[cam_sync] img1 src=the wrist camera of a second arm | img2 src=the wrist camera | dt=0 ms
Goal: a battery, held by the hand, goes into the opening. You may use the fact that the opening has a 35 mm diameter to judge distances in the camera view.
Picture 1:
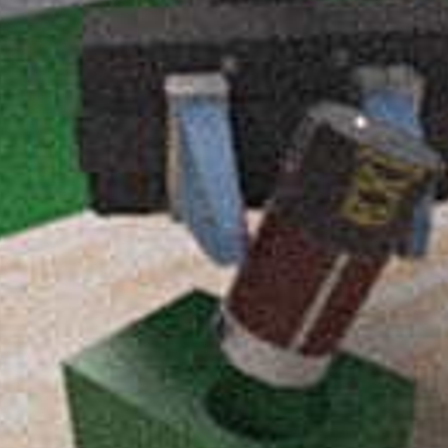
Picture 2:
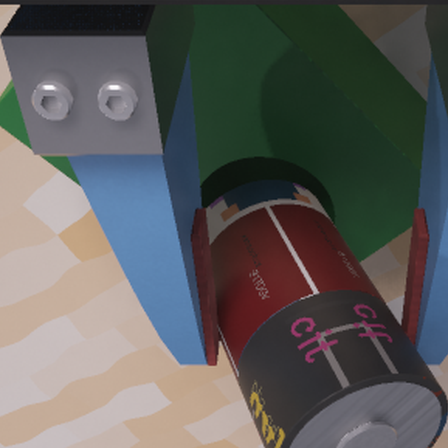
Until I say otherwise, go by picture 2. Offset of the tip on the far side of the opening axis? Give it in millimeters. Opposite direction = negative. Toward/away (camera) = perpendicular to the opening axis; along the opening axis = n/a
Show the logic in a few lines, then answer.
Picture 2: tip at [258, 241], opening at [264, 218]
Picture 1: tip at [266, 349], opening at [266, 402]
Let g be the gap along the axis, d the offset away from picture 2's camera, and s the offset to the right in picture 2
s ≈ -0.7 mm
In picture 2 it looks 5.3 mm out along the axis: 0.59 g + 0.81 d = 5.3
In picture 1 it looks 14.5 mm out along the axis: 0.8 g - 0.6 d + 0.02 s = 14.5
Solving: g = 14.9 mm, d = -4.3 mm
Final answer: -4.3
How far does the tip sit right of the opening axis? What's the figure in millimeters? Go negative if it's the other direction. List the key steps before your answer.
Tip at [258, 241], opening at [264, 218]
Gap along the axis ≈ 14.9 mm
Pushed straight in, it lands at [262, 203]
Its miss has a component of 3.1 px left
Scale that way ≈ 4.11 px/mm
Offset = 3.1 / 4.11 = 0.8 mm
Final answer: -0.8
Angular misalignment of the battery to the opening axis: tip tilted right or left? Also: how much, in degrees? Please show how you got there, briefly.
Tip at [258, 241]
50 mm back along its center line: [341, 398]
If it were straight, that would be at [238, 410]
The difference has a component of 100.8 px right
At about 5.46 px/mm, that's 100.8 / 5.46 = 18.5 mm
Its tail end leans asin(18.5 / 50) = 22° that way, so its tip points left
Final answer: left, 22°
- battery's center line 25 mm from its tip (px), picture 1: [307, 271]
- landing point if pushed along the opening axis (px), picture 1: [264, 392]
